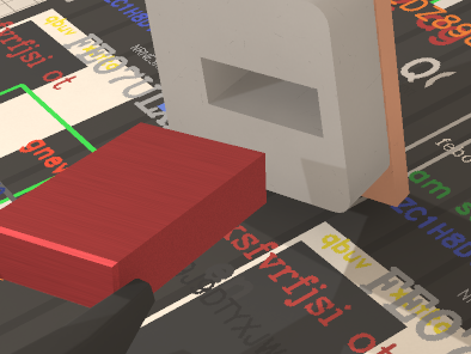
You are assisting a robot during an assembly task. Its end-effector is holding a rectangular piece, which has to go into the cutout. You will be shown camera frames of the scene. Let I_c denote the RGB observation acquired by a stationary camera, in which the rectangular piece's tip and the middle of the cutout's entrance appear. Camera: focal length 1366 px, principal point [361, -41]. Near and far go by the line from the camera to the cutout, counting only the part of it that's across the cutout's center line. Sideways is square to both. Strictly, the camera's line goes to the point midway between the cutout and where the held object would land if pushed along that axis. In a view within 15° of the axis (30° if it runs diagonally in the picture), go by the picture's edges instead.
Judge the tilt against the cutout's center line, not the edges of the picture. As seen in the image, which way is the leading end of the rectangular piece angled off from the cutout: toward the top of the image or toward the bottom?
bottom
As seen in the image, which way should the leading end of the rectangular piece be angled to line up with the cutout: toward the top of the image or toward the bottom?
top
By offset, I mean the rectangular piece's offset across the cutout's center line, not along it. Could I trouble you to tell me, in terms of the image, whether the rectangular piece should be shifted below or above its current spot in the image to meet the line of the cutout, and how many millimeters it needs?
Above, 3.4 mm
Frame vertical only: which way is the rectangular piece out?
Toward the bottom
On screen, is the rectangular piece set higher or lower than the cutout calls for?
lower
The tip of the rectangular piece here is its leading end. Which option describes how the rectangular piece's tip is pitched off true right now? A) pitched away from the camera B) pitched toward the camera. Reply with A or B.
A
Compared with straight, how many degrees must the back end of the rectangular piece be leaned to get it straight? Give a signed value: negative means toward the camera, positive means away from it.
+11°
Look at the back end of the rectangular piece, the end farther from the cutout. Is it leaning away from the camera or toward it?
Toward it
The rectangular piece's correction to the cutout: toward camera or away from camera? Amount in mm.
Away from camera, 6.0 mm.
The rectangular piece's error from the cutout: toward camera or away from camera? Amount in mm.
Toward camera, 6.0 mm.
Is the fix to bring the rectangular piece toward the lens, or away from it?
Away from the lens, 6.0 mm.
